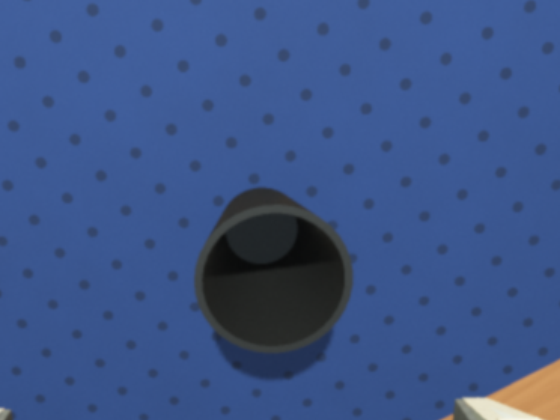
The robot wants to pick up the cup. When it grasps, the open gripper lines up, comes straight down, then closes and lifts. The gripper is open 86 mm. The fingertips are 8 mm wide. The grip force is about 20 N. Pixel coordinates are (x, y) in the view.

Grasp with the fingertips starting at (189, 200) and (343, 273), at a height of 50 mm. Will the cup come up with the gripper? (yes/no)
yes
